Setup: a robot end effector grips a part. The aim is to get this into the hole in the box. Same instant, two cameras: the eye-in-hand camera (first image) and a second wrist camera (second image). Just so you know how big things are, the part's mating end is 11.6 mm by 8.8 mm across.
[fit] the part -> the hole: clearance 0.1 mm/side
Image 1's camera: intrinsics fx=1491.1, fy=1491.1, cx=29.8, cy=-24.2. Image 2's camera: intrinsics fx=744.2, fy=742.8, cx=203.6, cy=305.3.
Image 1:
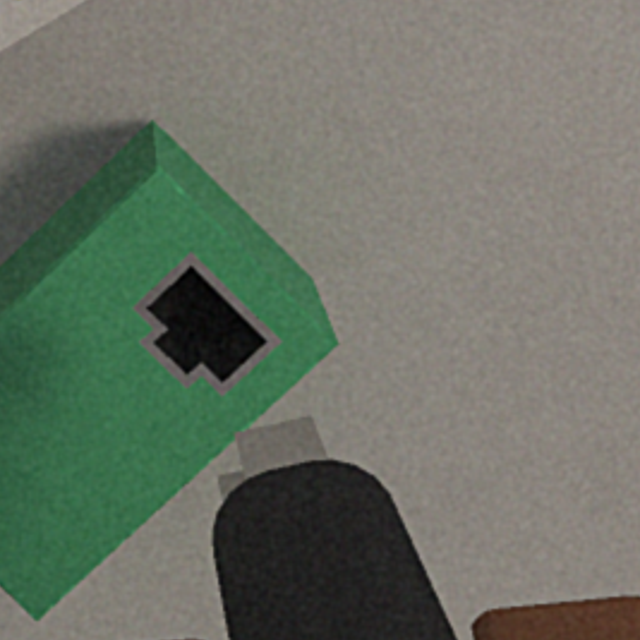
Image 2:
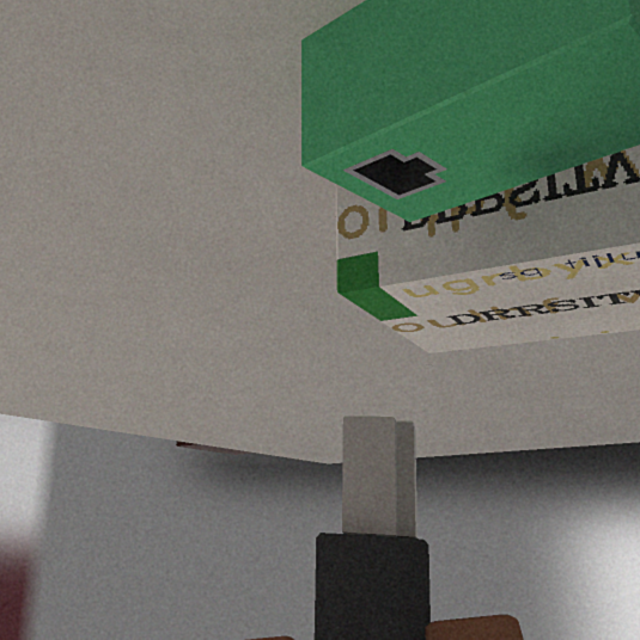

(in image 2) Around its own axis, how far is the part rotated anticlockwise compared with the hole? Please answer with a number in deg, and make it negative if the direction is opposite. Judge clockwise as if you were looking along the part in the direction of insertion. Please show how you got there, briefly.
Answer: Across its leading end, its midline runs from (340, 422) to (406, 423)
Matched to the hole, that would run from (347, 424) to (400, 420)
So it's rolled about 31° clockwise
Answer: -31
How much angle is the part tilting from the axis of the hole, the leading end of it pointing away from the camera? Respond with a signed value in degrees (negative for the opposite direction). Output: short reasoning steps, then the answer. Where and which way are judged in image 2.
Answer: If it were straight, the part would be seen about 81° from end-on
It's seen about 81° from end-on
Its back end leans 81 - 81 = 0°
Answer: 0
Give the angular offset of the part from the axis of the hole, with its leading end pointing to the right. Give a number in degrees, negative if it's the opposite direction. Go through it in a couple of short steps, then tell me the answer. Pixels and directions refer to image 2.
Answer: Leading end at (373, 422)
20 mm back along its center line: (373, 576)
If it were straight, that would be at (377, 576)
The difference has a component of 4.3 px to the left
At about 7.92 px/mm, that's 4.3 / 7.92 = 0.5 mm
Its back end leans asin(0.5 / 20) = 1° that way, so its leading end points to the right
Answer: +1
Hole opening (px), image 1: (206, 324)
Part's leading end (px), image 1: (288, 488)
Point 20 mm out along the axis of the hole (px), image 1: (219, 397)
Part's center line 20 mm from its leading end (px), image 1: (327, 614)
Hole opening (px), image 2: (395, 175)
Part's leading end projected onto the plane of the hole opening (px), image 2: (365, 174)
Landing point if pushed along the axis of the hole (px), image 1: (248, 327)
